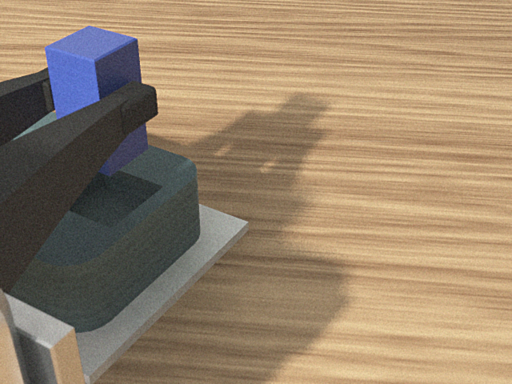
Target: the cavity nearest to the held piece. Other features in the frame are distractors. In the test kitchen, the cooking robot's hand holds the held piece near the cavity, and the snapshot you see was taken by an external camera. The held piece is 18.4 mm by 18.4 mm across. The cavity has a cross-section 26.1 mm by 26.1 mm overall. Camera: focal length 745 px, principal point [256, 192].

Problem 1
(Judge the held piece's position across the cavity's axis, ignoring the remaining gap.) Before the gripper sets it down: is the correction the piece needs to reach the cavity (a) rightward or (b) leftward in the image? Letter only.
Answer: b
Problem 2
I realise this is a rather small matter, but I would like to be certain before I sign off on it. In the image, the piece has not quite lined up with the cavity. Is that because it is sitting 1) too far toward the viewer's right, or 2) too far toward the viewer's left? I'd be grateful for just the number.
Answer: 1
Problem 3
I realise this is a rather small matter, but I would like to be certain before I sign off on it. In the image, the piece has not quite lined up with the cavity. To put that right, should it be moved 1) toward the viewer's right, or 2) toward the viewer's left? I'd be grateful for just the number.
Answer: 2
